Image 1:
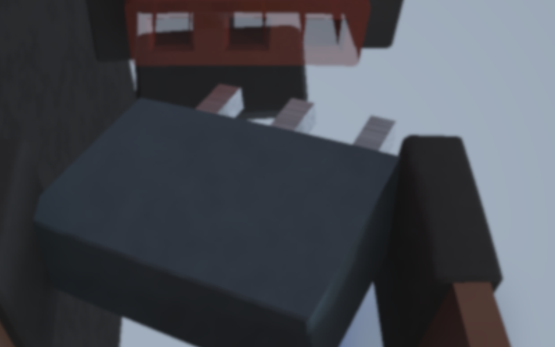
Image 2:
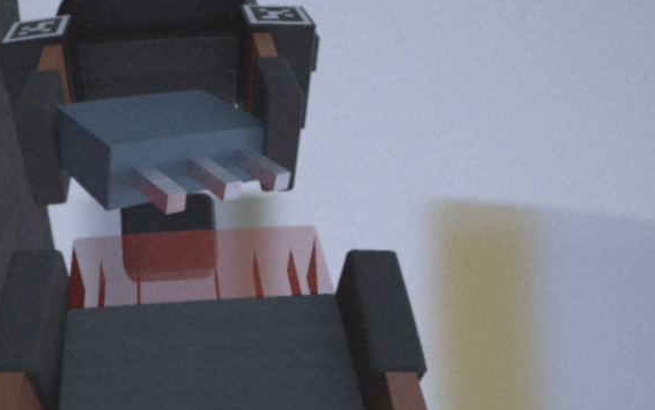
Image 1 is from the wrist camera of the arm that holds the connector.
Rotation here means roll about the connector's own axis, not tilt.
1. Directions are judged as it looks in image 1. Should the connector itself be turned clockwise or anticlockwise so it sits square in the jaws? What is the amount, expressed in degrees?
9° clockwise

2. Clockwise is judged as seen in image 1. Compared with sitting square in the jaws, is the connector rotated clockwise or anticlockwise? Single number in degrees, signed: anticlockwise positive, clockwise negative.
9
